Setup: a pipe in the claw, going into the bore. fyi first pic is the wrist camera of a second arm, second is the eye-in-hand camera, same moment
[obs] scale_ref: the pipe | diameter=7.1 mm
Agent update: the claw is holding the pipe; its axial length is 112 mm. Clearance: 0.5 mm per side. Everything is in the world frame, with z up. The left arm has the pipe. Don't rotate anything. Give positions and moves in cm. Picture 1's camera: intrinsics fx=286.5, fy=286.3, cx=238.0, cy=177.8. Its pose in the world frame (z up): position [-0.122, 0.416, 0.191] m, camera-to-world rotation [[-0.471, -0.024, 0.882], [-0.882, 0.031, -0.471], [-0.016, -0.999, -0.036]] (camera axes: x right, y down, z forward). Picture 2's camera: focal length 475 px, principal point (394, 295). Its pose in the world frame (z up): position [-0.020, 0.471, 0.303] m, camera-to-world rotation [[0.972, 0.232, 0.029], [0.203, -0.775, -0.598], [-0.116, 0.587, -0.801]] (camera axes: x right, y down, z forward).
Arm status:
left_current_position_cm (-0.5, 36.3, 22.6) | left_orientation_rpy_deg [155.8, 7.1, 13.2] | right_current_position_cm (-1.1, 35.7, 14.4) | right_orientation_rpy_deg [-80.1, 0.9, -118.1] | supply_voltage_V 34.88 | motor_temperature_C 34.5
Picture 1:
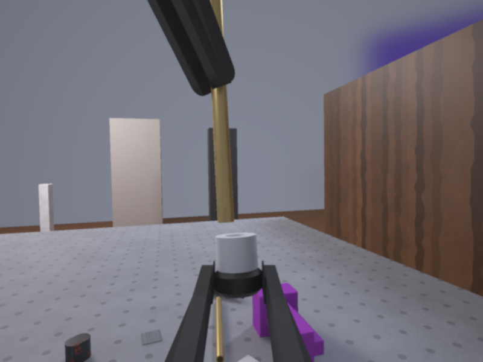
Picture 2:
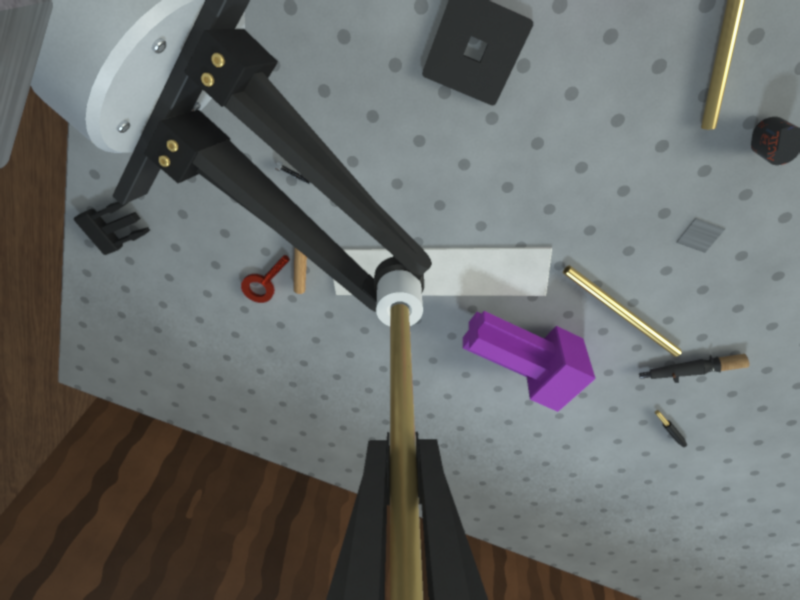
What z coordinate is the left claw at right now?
22.6
